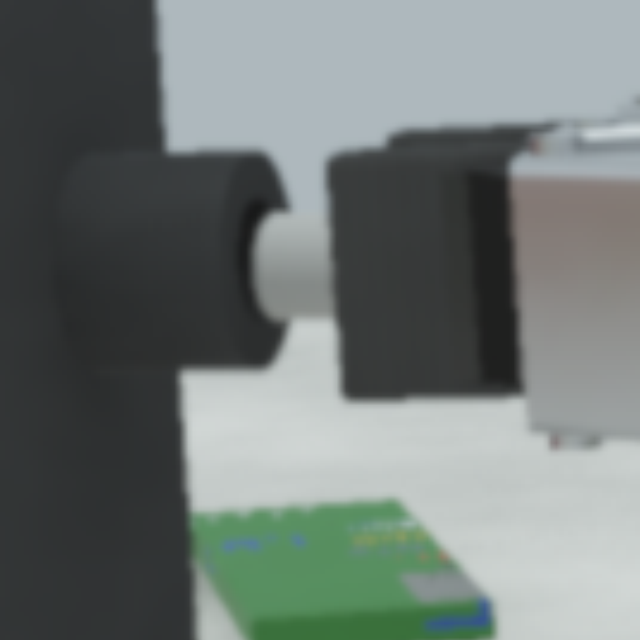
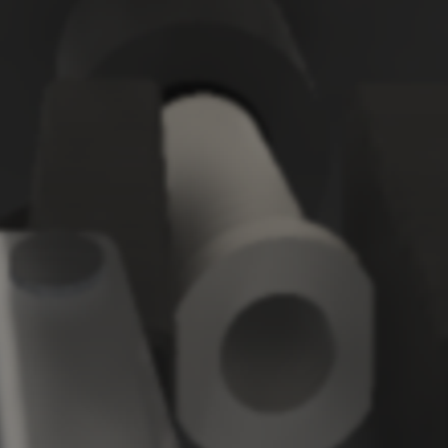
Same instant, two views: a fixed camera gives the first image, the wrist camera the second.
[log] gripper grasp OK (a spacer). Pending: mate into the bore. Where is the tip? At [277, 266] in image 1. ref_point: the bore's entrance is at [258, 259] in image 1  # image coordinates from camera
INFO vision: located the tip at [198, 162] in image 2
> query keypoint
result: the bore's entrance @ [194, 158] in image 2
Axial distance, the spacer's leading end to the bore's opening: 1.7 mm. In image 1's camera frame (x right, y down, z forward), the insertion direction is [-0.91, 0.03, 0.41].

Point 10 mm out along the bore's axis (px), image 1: [364, 257]
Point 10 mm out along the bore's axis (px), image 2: [210, 234]
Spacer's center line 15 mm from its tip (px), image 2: [248, 282]
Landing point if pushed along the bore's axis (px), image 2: [195, 150]
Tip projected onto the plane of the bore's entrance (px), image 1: [259, 266]

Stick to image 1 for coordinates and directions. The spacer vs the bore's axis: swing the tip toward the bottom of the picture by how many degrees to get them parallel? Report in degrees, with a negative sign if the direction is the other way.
1

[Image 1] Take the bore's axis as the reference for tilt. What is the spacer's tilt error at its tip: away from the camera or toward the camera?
The tip is off by 6° away from the camera.

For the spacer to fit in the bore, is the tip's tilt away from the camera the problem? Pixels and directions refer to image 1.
Yes

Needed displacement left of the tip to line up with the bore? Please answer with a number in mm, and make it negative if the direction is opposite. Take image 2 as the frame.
0.2

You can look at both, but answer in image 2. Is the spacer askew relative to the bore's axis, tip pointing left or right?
Left
